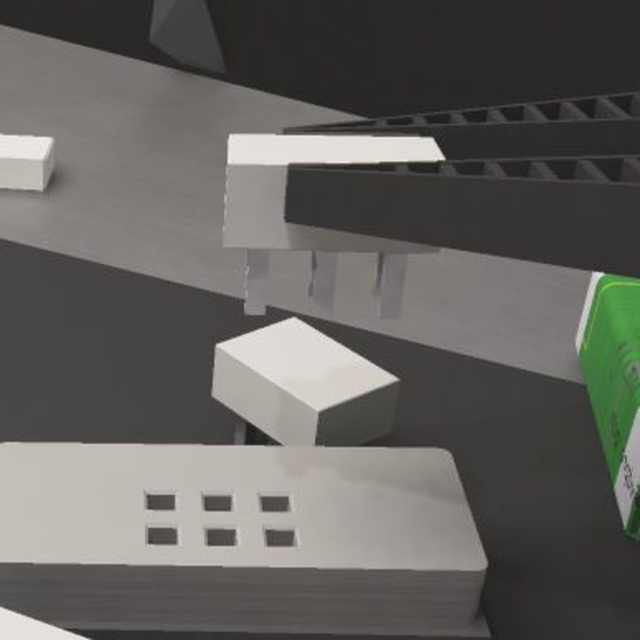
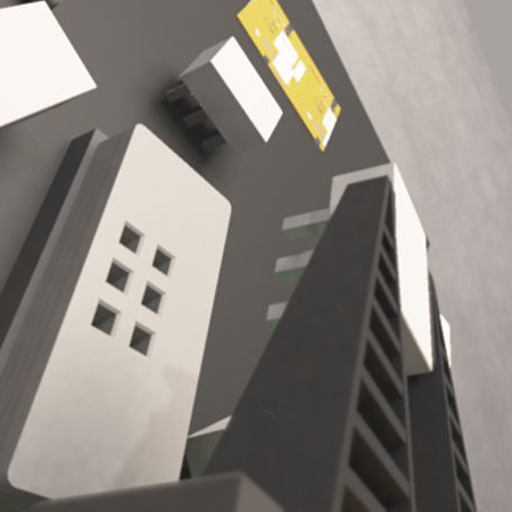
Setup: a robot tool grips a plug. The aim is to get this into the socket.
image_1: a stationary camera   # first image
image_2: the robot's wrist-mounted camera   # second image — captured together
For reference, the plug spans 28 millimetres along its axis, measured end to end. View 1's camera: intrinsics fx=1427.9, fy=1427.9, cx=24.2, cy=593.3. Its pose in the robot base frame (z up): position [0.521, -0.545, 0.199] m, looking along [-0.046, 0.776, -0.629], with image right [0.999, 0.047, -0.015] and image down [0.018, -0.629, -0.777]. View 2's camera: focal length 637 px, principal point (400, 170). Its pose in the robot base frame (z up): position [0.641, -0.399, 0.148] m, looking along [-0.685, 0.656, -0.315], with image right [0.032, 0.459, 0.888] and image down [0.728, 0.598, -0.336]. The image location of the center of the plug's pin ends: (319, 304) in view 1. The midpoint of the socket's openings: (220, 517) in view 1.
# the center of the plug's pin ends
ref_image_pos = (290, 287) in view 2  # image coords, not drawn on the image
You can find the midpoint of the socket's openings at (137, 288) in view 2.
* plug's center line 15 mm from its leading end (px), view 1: (327, 223)
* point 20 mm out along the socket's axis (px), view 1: (227, 435)
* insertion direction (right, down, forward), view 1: [0.01, 0.78, 0.63]
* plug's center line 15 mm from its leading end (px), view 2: (355, 274)
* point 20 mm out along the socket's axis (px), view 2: (198, 265)
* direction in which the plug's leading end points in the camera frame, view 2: [-0.96, 0.22, 0.19]
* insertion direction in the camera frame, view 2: [-0.89, 0.34, 0.32]
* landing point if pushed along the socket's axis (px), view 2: (125, 342)
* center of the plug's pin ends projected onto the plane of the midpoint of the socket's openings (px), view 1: (292, 515)

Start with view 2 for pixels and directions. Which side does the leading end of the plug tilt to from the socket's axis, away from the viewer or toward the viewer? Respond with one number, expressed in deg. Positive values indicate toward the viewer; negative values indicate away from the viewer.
+8

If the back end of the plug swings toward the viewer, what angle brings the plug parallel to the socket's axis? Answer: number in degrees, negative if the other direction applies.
+8

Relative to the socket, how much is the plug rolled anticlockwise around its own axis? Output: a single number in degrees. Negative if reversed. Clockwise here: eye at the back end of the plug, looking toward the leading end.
-5

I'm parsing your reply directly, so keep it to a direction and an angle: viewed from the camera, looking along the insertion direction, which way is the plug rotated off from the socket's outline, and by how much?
clockwise 5°

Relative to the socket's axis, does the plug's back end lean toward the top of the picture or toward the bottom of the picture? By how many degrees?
7 deg down

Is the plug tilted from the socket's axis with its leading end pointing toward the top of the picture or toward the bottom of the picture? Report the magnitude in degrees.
7 deg up

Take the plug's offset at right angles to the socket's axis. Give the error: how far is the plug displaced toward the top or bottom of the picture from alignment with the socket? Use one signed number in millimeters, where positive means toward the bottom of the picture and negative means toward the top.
+12 mm

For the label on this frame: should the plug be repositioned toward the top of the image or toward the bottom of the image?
Top

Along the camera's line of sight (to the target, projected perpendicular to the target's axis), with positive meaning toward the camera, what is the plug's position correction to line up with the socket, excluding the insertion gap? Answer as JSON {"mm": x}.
{"mm": -9}

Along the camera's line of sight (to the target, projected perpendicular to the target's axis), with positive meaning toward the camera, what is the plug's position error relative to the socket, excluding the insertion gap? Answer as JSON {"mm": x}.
{"mm": 9}
